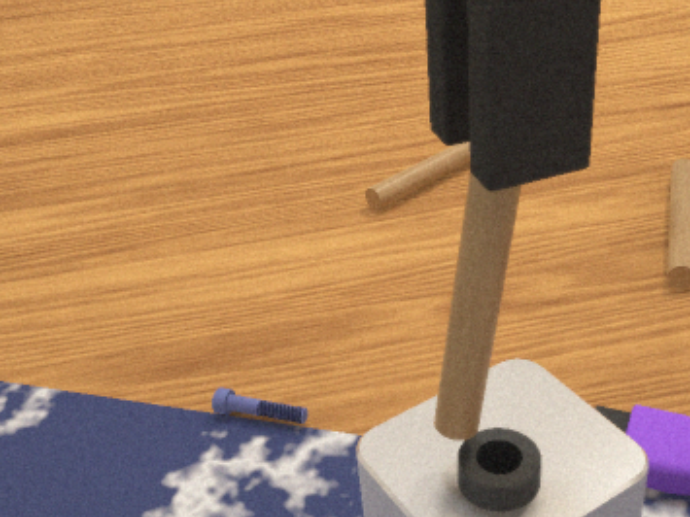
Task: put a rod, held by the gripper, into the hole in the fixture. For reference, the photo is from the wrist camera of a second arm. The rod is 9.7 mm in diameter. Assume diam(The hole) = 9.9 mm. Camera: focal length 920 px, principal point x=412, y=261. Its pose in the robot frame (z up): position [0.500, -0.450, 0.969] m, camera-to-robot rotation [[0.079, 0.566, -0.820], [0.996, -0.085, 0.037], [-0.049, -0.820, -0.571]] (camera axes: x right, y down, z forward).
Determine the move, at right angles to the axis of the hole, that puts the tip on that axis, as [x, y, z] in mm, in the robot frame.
[5.5, 8.5, 0.0]
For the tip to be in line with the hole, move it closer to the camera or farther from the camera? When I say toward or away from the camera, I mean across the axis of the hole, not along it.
Closer
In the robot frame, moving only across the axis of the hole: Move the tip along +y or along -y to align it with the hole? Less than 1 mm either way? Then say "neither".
+y
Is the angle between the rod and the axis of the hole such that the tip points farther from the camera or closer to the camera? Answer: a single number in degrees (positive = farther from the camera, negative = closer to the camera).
-5
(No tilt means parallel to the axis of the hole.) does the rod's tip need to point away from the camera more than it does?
yes
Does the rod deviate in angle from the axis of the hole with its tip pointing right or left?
Left
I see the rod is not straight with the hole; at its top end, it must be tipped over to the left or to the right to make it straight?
It must be tipped to the left.
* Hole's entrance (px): x=499, y=456
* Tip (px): x=456, y=425
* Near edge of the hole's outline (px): x=499, y=474
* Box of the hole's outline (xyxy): [475, 439, 522, 474]
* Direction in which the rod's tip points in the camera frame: [-0.10, 0.86, 0.51]
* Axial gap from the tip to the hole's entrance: 5.0 mm
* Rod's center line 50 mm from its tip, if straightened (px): x=450, y=229
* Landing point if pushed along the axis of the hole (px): x=456, y=441
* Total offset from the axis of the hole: 10.1 mm
